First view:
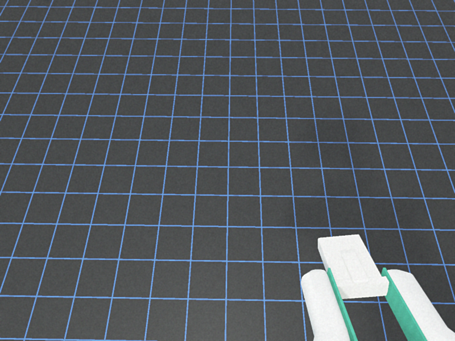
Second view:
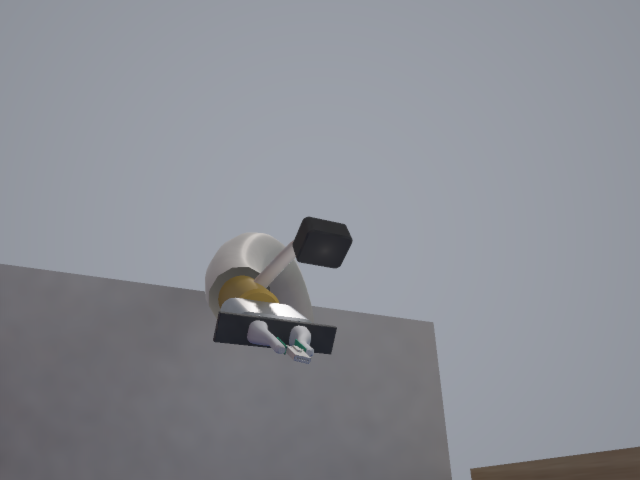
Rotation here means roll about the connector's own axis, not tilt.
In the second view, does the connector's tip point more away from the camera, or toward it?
Toward
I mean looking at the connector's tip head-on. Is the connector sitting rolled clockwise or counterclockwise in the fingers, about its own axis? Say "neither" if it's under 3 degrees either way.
Clockwise
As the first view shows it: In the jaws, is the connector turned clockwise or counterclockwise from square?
Counterclockwise
